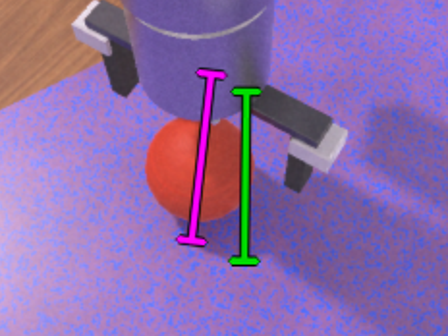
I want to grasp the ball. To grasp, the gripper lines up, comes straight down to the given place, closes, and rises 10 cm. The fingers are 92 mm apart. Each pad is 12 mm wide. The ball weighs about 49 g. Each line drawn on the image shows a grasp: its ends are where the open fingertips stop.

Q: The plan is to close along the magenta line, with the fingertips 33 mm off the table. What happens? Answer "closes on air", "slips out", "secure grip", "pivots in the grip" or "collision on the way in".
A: secure grip
